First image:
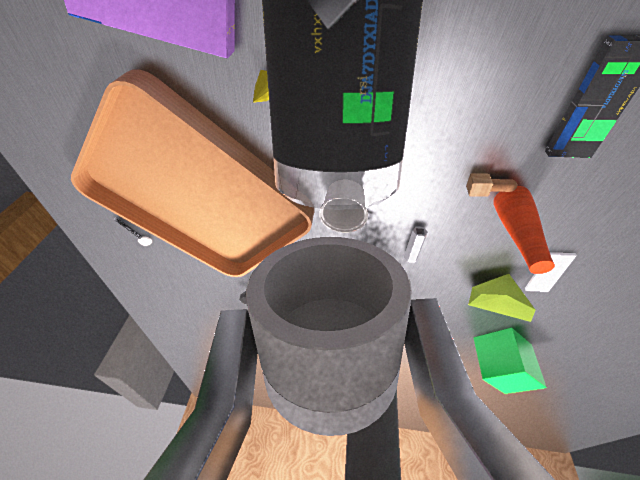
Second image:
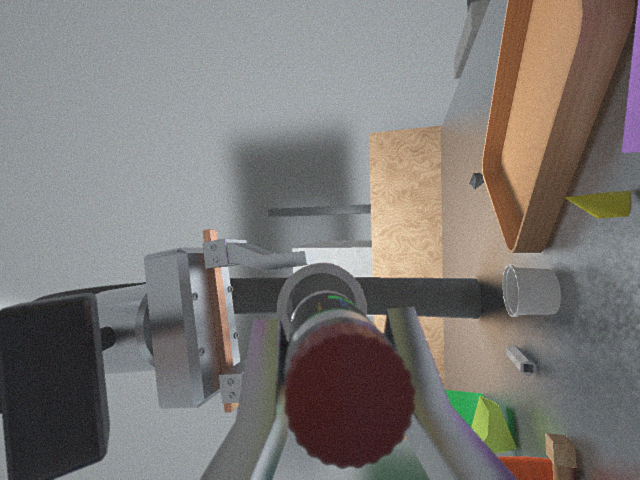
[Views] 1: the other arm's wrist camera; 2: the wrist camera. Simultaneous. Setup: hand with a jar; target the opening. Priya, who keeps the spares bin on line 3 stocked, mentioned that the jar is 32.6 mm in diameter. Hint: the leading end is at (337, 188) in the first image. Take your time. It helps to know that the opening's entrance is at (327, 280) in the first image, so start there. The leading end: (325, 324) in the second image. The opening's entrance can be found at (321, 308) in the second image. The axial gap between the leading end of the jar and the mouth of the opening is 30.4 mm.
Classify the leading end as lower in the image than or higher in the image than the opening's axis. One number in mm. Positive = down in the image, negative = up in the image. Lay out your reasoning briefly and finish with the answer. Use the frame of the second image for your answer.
Leading end at (325, 324), opening at (321, 308)
Gap along the axis ≈ 30.4 mm
Pushed straight in, it lands at (326, 313)
Its miss has a component of 5.2 px down in the image
Scale that way ≈ 1.79 px/mm
Offset = 5.2 / 1.79 = 2.9 mm
So: 2.9

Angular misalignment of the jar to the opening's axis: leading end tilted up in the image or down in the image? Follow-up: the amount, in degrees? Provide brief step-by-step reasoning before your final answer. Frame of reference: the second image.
Leading end at (325, 324)
50 mm back along its center line: (338, 362)
If it were straight, that would be at (324, 358)
The difference has a component of 4.0 px down in the image
At about 3.29 px/mm, that's 4.0 / 3.29 = 1.2 mm
Its back end leans asin(1.2 / 50) = 1° that way, so its leading end points up in the image
So: 1 degree up

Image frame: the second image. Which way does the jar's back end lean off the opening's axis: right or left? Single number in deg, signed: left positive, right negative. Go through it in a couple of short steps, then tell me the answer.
Leading end at (325, 324)
50 mm back along its center line: (338, 362)
If it were straight, that would be at (324, 358)
The difference has a component of 13.7 px right
At about 3.21 px/mm, that's 13.7 / 3.21 = 4.3 mm
Its back end leans asin(4.3 / 50) = 5° that way, so its leading end points left
So: -5
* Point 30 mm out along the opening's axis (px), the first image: (325, 193)
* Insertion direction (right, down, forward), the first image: [0.04, 0.84, 0.54]
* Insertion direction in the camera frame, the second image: [0.03, 0.08, 1.00]
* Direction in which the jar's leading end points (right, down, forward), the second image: [-0.06, 0.05, 1.00]
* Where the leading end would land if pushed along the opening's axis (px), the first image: (337, 275)

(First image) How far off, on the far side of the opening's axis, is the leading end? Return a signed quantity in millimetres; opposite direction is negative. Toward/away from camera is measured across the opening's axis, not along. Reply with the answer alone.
2.2

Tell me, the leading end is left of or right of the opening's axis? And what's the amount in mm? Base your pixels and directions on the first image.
3.2 mm right

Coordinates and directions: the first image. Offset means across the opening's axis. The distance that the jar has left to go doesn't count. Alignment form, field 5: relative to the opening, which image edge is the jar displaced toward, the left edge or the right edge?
Right edge
